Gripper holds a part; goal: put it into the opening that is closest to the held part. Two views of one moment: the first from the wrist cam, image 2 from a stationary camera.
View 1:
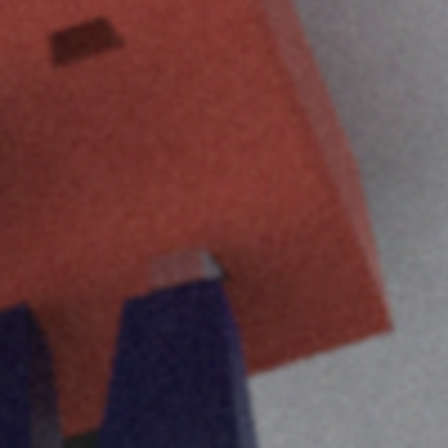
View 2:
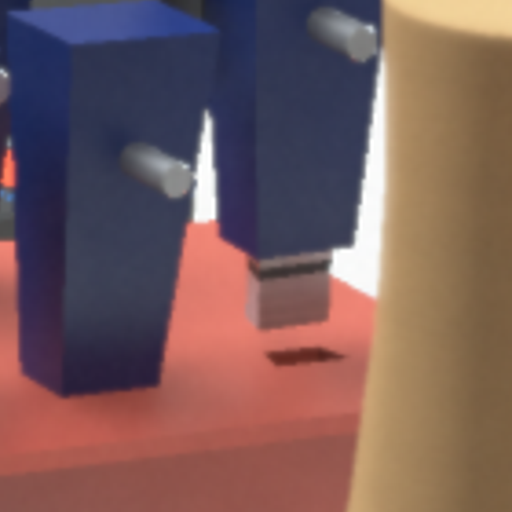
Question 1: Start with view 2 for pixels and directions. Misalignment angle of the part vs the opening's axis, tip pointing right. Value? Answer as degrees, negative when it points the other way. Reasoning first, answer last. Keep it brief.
Tip at (283, 321)
20 mm back along its center line: (290, 115)
If it were straight, that would be at (299, 114)
The difference has a component of 9.2 px left
At about 10.9 px/mm, that's 9.2 / 10.9 = 0.8 mm
Its back end leans asin(0.8 / 20) = 2° that way, so its tip points right
Answer: 2
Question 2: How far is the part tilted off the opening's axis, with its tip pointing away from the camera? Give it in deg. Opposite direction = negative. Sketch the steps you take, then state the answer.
If it were straight, the part would be seen about 73° from end-on
It's seen about 72° from end-on
Its back end leans 73 - 72 = 1° closer to the camera, so its tip points farther from the camera
Answer: 1
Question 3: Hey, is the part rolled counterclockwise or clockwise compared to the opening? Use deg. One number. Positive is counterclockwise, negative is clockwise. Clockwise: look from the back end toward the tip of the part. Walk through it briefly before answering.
Across its tip, its midline runs from (247, 326) to (318, 315)
Matched to the opening, that would run from (249, 326) to (317, 315)
So it's rolled about 3° clockwise
Answer: -3
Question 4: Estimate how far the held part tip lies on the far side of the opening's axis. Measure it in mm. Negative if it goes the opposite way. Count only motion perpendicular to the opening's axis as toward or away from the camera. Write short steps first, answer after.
View 2: tip at (283, 321), opening at (302, 356)
View 1: tip at (181, 264), opening at (191, 276)
Let g be the gap along the axis, d the offset away from view 2's camera, and s the offset to the right in view 2
s ≈ -2.0 mm
In view 2 it looks 3.1 mm out along the axis: 0.95 g + 0.3 d = 3.1
In view 1 it looks -1.2 mm out along the axis: 0.65 g - 0.73 d + 0.23 s = -1.2
Solving: g = 2.3 mm, d = 3.1 mm
Answer: 3.1
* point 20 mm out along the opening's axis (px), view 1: (202, 410)
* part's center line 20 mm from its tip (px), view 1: (182, 403)
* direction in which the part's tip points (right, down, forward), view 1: [-0.02, -0.43, 0.90]
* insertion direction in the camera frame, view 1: [-0.07, -0.42, 0.91]
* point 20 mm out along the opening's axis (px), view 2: (318, 148)
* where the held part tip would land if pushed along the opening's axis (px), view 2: (281, 344)
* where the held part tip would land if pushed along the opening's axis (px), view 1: (180, 250)
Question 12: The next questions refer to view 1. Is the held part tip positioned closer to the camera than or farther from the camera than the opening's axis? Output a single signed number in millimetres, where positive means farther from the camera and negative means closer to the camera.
-3.6
